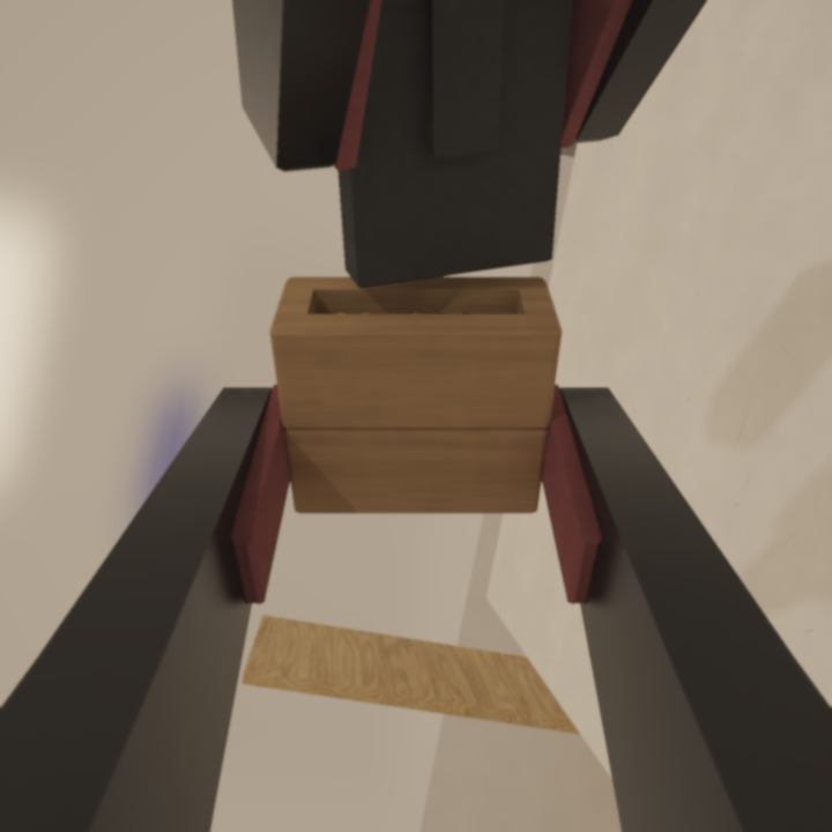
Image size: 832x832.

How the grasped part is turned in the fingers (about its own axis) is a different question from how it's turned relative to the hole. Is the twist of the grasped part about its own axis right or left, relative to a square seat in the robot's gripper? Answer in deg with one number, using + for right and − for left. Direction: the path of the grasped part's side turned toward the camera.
-9
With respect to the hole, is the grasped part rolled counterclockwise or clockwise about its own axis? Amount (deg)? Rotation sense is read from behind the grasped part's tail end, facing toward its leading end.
counterclockwise, 19°
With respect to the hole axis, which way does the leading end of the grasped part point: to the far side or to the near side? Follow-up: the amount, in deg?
near side, 5°
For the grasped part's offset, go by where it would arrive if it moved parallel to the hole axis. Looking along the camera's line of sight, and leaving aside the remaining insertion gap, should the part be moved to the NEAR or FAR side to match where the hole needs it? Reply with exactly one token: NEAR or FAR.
NEAR
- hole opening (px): [416, 301]
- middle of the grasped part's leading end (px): [449, 267]
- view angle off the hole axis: 62°
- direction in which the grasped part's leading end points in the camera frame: [0.02, 0.86, 0.52]
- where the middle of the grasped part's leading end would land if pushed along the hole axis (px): [449, 283]
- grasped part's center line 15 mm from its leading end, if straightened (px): [454, 111]
